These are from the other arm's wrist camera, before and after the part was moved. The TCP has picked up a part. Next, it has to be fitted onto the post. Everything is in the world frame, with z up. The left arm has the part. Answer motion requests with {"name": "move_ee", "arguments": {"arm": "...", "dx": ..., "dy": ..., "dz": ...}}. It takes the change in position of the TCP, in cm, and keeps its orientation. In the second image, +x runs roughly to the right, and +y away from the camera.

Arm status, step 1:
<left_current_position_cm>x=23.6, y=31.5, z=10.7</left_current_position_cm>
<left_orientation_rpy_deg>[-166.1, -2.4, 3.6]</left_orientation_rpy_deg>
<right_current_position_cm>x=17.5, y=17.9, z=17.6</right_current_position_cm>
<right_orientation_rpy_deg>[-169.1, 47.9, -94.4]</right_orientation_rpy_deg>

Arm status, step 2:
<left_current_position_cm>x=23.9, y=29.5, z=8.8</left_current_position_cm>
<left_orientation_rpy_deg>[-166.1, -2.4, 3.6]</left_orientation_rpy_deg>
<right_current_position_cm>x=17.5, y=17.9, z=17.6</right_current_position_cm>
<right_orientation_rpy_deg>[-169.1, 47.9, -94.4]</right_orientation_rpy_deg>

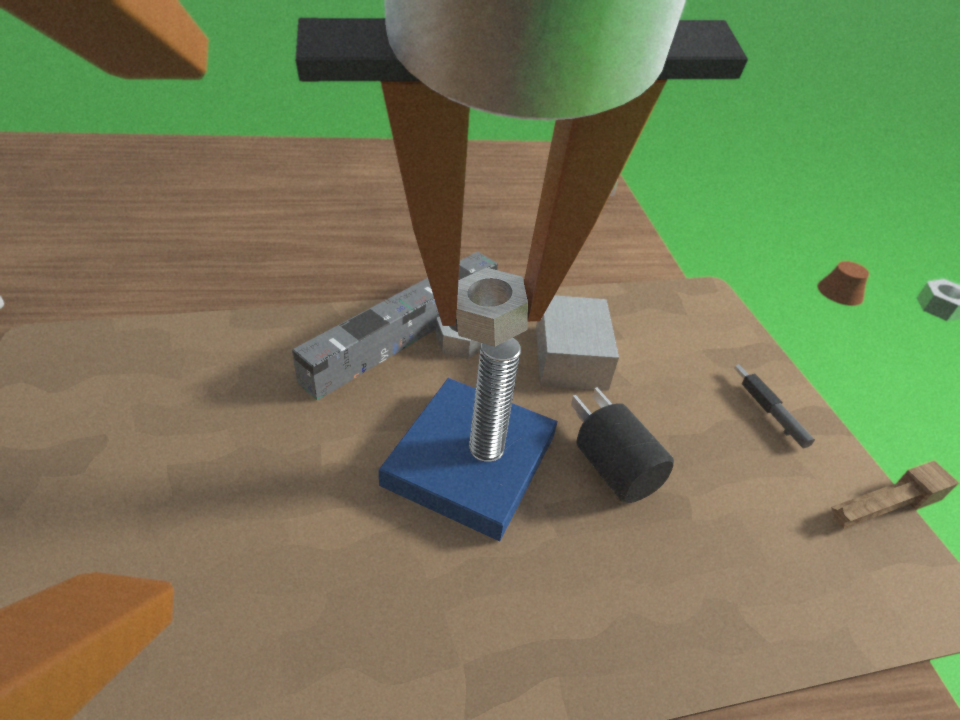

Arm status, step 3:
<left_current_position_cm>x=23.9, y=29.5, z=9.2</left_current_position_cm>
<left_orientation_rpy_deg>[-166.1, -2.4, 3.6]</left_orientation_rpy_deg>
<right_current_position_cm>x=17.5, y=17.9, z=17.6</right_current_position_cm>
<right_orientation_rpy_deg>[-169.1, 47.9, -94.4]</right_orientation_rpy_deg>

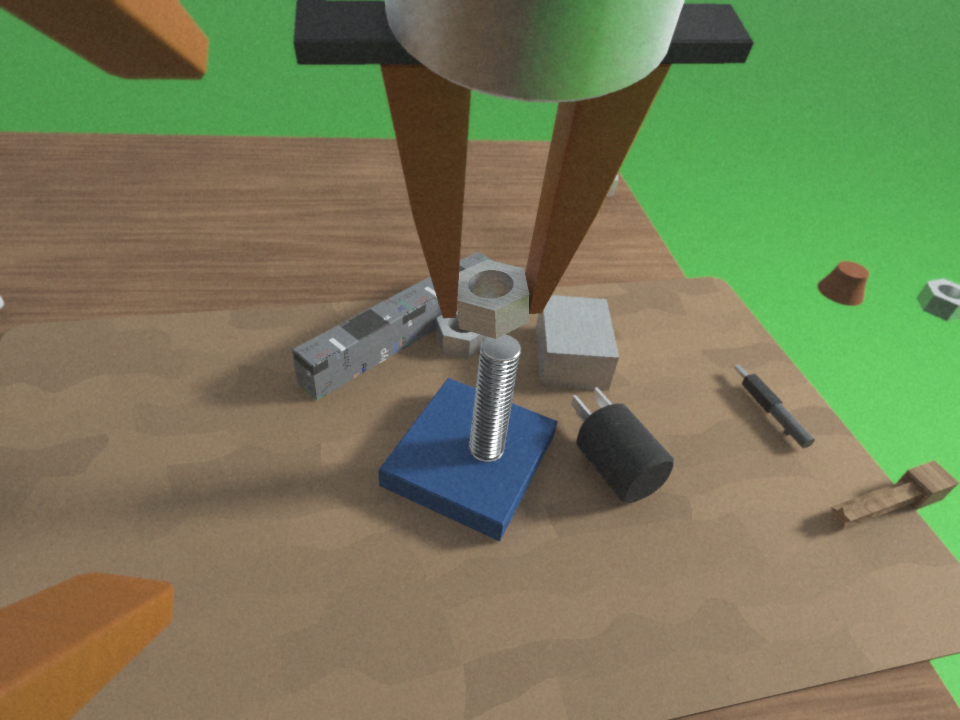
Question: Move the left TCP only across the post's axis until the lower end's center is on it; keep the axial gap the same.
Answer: {"name": "move_ee", "arguments": {"arm": "left", "dx": 0.4, "dy": -0.4, "dz": 0.0}}
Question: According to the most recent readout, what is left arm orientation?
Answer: [-166.1, -2.4, 3.6]
